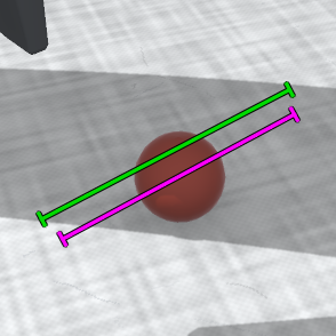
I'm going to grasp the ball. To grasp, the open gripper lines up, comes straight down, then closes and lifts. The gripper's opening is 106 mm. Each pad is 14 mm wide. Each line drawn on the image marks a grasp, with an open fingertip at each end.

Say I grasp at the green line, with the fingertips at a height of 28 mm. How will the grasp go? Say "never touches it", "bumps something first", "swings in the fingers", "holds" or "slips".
slips
